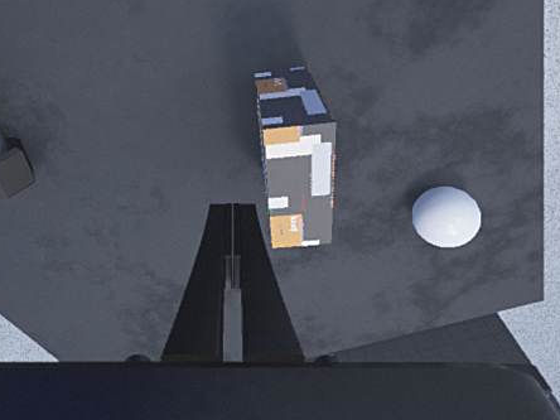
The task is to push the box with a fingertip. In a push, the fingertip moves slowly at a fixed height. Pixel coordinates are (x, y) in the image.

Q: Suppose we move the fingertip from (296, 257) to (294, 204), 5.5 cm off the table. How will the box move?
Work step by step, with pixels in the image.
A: In the image, it goes mostly up.
The center of mass is at (290, 152). Projected to the push's height, it's at (293, 162).
The push's line passes through the center of mass.
Pushing up, through the center of mass, slides it with almost no turn.
Answer: It slides along with almost no turn.
